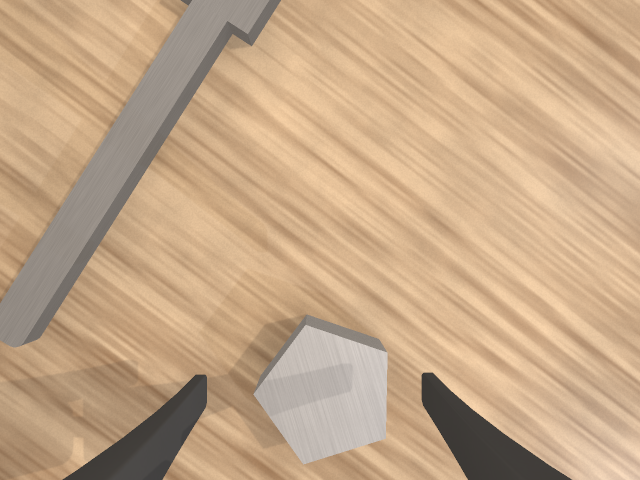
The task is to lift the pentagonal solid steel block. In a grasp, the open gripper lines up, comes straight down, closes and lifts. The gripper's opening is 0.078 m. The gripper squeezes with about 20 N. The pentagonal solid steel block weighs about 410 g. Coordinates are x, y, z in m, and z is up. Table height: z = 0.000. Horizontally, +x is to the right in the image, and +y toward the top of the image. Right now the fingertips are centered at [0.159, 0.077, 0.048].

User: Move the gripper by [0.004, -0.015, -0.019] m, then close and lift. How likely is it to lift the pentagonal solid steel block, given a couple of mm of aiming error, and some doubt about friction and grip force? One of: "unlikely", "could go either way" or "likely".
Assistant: unlikely

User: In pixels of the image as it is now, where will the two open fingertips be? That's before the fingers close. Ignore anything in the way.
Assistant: [229, 404] and [416, 403]
